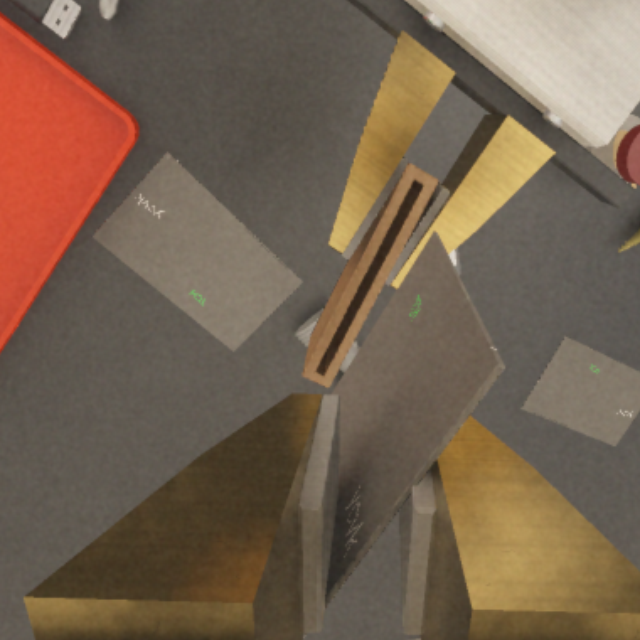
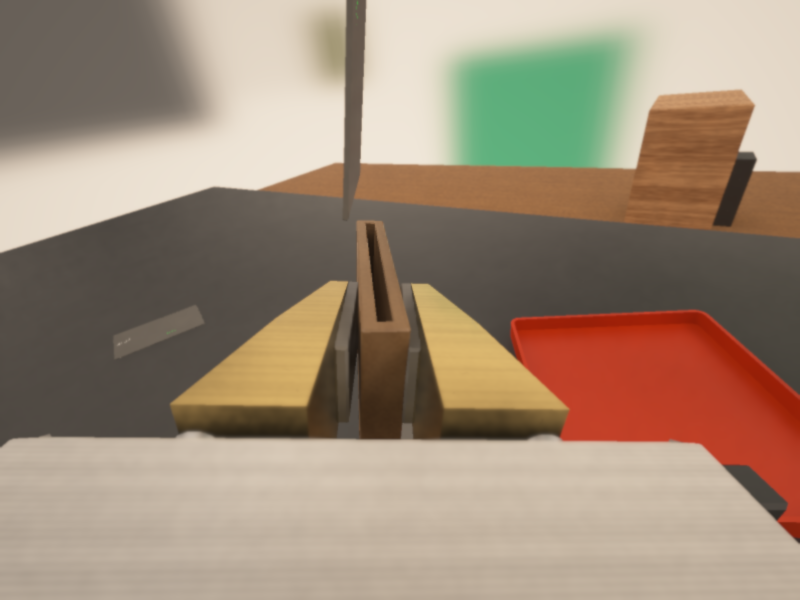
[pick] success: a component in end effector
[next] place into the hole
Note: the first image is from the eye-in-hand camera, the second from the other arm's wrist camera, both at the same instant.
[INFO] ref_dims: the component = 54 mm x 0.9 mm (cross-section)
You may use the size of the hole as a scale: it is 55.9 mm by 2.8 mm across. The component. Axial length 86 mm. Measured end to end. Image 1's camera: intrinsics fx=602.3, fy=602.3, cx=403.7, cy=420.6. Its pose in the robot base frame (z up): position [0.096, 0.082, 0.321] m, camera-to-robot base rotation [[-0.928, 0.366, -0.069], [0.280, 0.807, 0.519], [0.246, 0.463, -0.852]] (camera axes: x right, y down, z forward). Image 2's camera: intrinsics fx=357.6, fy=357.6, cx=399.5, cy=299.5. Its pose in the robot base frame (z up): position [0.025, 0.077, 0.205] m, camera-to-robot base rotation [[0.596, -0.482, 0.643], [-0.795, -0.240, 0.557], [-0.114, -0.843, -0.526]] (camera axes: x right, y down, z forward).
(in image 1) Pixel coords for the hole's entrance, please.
[366, 284]
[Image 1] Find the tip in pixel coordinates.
[374, 328]
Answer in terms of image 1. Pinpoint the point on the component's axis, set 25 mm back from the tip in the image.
[372, 365]
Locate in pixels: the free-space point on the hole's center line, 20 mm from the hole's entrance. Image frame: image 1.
[368, 303]
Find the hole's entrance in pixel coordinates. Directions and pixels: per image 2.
[375, 258]
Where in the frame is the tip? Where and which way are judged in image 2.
[353, 191]
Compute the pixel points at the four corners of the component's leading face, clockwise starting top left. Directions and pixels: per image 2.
[356, 175], [359, 175], [348, 219], [343, 218]
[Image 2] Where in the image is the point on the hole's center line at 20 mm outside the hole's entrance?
[377, 170]
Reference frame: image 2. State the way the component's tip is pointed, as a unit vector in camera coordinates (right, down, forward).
[-0.09, 0.89, 0.45]
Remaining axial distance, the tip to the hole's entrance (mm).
14.1 mm
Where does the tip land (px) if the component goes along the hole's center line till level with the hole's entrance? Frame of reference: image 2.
[354, 248]
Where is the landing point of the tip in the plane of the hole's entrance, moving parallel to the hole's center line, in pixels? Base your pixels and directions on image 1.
[372, 313]
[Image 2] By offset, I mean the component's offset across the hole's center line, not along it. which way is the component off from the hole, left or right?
left
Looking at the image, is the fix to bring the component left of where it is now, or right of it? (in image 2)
The fix is to bring it right.
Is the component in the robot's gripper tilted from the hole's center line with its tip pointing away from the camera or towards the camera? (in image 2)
towards
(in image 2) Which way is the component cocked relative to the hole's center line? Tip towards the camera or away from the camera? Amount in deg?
2 degrees towards
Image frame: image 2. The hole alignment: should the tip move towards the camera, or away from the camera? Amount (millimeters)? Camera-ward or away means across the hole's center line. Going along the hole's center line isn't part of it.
5.9 mm towards
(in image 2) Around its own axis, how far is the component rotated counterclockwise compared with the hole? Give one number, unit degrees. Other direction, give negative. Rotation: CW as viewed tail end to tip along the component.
-3
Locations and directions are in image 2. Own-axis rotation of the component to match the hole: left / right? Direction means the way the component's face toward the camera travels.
right
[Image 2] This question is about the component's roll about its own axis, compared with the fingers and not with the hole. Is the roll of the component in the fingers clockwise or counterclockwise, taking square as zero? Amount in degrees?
29 degrees clockwise
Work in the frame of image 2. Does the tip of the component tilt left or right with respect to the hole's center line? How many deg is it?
2 degrees left
